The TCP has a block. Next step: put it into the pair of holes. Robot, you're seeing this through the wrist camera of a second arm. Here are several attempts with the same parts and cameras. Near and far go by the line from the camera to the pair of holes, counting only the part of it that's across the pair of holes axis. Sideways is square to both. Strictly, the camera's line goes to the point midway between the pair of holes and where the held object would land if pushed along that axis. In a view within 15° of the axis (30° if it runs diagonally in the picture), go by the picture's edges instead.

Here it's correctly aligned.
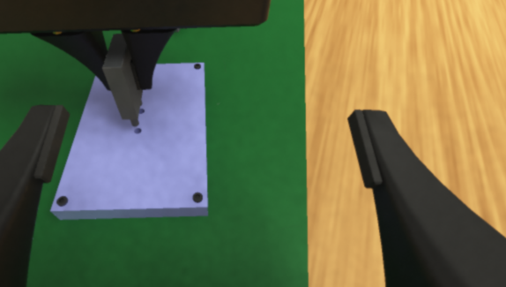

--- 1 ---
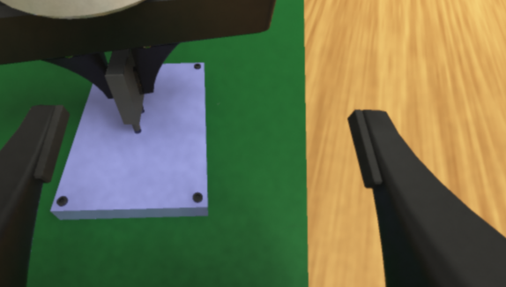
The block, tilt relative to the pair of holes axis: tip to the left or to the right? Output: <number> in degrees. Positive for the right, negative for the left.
0.2
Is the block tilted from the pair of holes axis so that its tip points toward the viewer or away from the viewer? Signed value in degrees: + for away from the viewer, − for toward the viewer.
0.2
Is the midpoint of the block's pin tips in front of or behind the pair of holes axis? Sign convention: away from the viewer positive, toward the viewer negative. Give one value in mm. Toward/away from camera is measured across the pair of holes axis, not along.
0.0
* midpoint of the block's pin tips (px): (138, 118)
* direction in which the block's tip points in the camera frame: [0.02, 0.61, 0.79]
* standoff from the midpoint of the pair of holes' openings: 2.1 mm

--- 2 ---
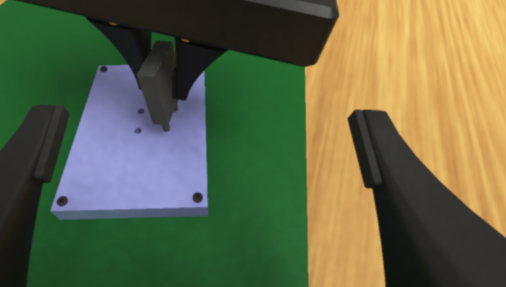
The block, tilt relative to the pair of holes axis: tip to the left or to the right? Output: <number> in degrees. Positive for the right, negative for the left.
2.6
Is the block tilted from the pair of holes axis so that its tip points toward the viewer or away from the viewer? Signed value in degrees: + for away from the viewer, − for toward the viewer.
-0.8
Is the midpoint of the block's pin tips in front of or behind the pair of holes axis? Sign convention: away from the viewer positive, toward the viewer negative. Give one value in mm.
-8.0
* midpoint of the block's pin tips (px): (171, 119)
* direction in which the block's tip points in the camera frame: [0.07, 0.62, 0.78]
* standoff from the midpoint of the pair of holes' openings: 2.6 mm

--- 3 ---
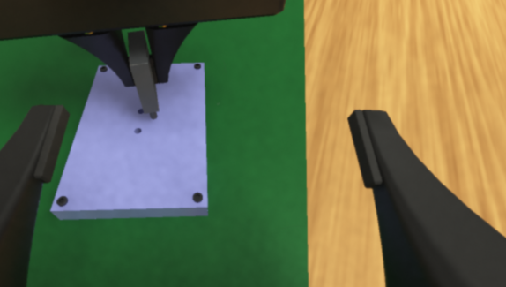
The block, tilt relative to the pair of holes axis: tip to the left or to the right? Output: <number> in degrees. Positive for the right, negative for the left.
0.6
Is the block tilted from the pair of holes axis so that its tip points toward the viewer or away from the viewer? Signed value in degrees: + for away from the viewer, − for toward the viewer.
2.2
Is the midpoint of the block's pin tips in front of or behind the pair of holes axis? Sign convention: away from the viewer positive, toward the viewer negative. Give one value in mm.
6.1
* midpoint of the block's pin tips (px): (152, 107)
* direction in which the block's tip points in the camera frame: [0.02, 0.58, 0.81]
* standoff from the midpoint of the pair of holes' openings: 3.2 mm

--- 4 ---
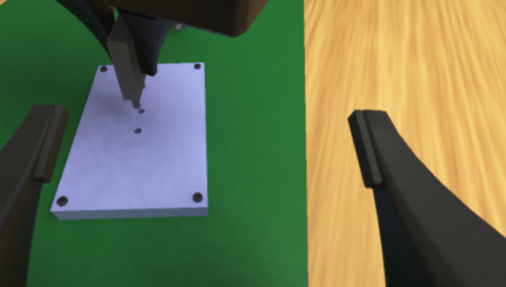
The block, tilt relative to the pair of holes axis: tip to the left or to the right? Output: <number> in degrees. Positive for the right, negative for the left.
-2.1
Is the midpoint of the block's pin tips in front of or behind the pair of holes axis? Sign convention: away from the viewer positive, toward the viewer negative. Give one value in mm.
4.3
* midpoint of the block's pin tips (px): (139, 97)
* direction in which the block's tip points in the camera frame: [-0.02, 0.62, 0.79]
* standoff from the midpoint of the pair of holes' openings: 17.6 mm

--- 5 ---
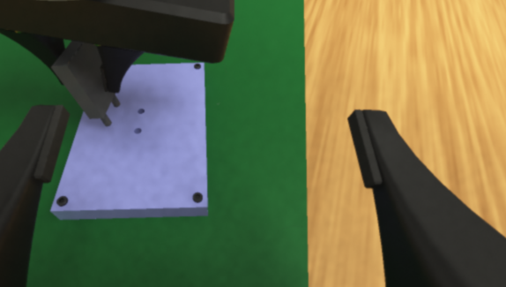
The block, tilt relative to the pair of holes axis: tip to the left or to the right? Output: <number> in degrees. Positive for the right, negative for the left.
8.5
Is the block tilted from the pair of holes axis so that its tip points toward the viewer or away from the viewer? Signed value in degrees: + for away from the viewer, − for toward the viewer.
-7.4
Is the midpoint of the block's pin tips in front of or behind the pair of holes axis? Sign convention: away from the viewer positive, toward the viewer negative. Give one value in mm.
8.3
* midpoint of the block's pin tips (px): (113, 114)
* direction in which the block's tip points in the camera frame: [0.21, 0.65, 0.73]
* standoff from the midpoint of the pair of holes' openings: 5.4 mm
